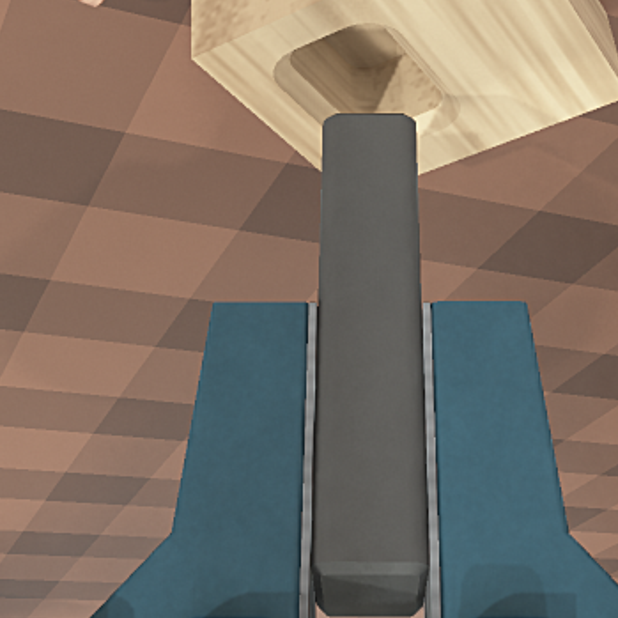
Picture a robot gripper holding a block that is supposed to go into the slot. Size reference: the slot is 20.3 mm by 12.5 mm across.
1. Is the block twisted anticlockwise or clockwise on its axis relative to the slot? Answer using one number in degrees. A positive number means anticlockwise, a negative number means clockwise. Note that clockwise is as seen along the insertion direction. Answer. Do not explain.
-29
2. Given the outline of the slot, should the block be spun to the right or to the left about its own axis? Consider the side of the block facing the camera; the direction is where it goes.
Left
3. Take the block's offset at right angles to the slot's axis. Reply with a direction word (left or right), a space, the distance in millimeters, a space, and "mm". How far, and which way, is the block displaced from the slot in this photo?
left 0.9 mm
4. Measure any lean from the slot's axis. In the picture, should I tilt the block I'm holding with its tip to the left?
Yes
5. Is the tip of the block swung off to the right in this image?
Yes.
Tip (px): (369, 154)
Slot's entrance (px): (369, 92)
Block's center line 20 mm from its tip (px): (369, 310)
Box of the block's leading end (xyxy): [330, 113, 408, 191]
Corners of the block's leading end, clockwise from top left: (330, 113), (408, 113), (405, 191), (334, 191)
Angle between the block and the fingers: 0°
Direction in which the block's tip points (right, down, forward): [0.00, -0.82, 0.57]
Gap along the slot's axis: 8.6 mm
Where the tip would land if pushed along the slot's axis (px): (363, 95)
